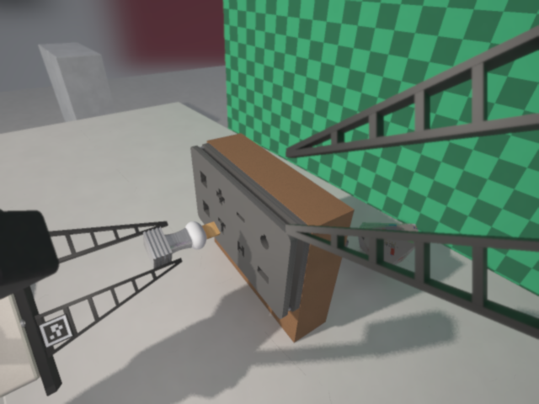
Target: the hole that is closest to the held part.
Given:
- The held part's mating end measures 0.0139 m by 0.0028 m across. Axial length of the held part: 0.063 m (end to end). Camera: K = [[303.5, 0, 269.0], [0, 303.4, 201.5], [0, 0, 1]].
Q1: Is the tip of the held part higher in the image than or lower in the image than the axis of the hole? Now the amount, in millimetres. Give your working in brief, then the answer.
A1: Tip at [217, 228], hole at [240, 217]
Gap along the axis ≈ 26.0 mm
Pushed straight in, it lands at [240, 219]
Its miss has a component of 1.7 px down in the image
Scale that way ≈ 1.02 px/mm
Offset = 1.7 / 1.02 = 1.7 mm
So: 1.7 mm lower

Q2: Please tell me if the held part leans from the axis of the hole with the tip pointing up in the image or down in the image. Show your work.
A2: Tip at [217, 228]
50 mm back along its center line: [164, 246]
If it were straight, that would be at [164, 247]
The difference has a component of 1.9 px up in the image
At about 1.17 px/mm, that's 1.9 / 1.17 = 1.6 mm
Its back end leans asin(1.6 / 50) = 2° that way, so its tip points down in the image
So: Down
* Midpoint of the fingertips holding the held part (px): [174, 241]
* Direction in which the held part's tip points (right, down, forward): [0.82, -0.26, 0.51]
